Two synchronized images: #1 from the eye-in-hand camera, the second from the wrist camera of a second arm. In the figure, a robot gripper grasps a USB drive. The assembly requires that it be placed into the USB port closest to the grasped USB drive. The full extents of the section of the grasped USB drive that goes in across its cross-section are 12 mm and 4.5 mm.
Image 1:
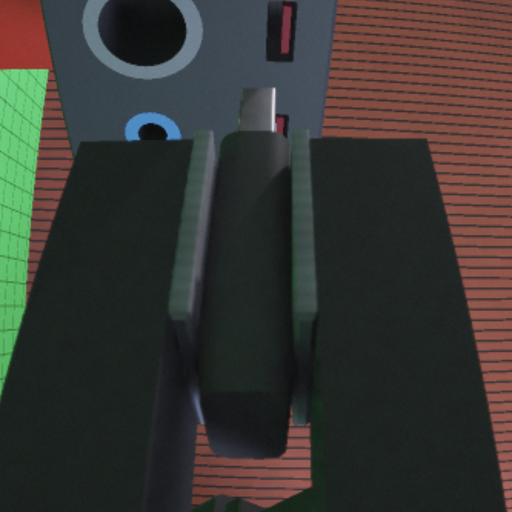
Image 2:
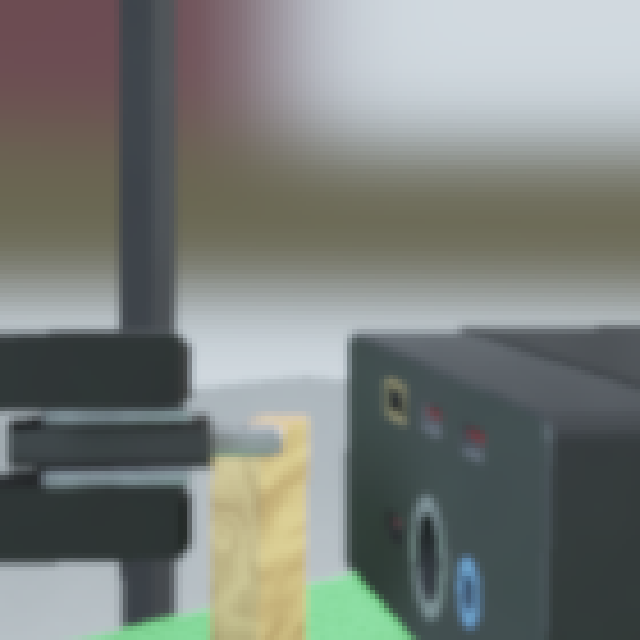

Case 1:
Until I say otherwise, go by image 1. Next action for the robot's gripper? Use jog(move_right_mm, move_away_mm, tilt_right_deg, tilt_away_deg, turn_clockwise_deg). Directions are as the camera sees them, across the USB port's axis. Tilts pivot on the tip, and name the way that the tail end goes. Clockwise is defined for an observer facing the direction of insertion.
jog(3.0, 0.9, 0, 4, 3)
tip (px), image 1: [259, 123]
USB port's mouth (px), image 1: [281, 32]
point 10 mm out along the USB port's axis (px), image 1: [280, 63]
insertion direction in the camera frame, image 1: [0.01, -0.72, 0.69]
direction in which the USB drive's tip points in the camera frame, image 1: [0.01, -0.67, 0.74]
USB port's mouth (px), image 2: [430, 419]
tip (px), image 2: [279, 439]
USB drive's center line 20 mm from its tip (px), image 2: [162, 440]
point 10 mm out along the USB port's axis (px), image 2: [374, 420]
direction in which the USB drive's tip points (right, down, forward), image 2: [0.99, -0.01, 0.12]
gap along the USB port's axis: 27 mm
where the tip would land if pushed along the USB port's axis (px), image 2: [429, 436]
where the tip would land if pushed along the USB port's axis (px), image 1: [263, 27]
